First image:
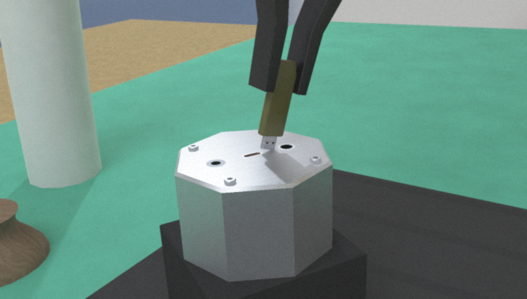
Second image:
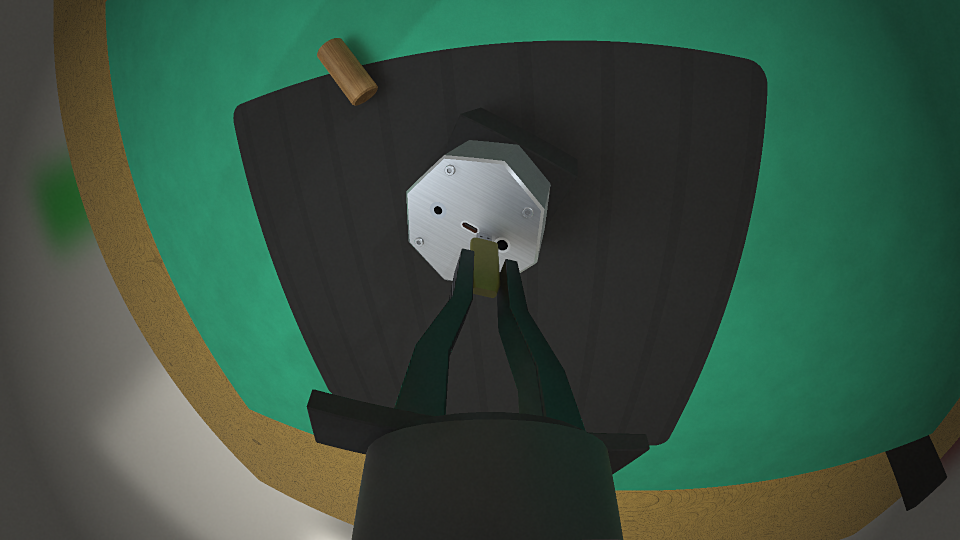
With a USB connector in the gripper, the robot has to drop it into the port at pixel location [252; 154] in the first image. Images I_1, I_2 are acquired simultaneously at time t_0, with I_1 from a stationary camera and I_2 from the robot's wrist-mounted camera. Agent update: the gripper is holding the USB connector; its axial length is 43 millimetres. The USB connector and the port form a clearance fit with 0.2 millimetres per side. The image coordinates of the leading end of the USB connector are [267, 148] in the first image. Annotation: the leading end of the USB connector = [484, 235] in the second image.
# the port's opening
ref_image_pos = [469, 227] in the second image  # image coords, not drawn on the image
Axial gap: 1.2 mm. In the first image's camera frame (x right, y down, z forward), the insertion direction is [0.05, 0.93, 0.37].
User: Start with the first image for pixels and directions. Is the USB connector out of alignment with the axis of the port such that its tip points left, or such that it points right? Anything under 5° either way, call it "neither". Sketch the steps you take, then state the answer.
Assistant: Tip at [267, 148]
30 mm back along its center line: [280, 88]
If it were straight, that would be at [264, 88]
The difference has a component of 15.9 px right
At about 2.13 px/mm, that's 15.9 / 2.13 = 7.5 mm
Its rear end leans asin(7.5 / 30) = 14° that way, so its tip points left
Final answer: left
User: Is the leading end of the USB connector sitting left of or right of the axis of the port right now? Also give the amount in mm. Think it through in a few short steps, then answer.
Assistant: Tip at [267, 148], port at [252, 154]
Gap along the axis ≈ 1.2 mm
Pushed straight in, it lands at [267, 150]
Its miss has a component of 15.5 px right
Scale that way ≈ 2.07 px/mm
Offset = 15.5 / 2.07 = 7.5 mm
Final answer: right, 7.5 mm
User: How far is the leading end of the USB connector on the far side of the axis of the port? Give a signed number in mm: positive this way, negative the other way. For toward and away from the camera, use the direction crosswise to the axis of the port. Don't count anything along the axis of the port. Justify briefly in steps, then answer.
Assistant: The first image: tip at [267, 148], port at [252, 154]
The second image: tip at [484, 235], port at [469, 227]
Let g be the gap along the axis, d the offset away from the first image's camera, and s the offset to the right in the first image
s ≈ 7.5 mm
In the first image it looks 2.6 mm out along the axis: 0.93 g + 0.38 d - 0.01 s = 2.6
In the second image it looks -0.6 mm out along the axis: 0.48 g - 0.83 d + 0.28 s = -0.6
Solving: g = 1.3 mm, d = 4.0 mm
Final answer: 4.0
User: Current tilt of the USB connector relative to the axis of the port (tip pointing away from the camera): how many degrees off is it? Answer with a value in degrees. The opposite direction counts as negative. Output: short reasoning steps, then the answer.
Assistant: If it were straight, the USB connector would be seen about 68° from end-on
It's seen about 75° from end-on
Its rear end leans 75 - 68 = 7° farther from the camera, so its tip points closer to the camera
Final answer: -7
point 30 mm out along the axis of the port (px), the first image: [248, 94]
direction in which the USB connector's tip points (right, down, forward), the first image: [-0.20, 0.95, 0.25]
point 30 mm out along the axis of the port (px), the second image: [451, 254]
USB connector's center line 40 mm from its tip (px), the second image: [484, 287]
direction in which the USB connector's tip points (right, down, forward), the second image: [0.01, -0.62, 0.79]
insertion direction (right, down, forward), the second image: [0.25, -0.50, 0.83]
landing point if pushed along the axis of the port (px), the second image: [484, 234]
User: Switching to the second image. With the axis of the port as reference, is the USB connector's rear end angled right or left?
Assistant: right
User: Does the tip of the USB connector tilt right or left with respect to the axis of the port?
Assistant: left
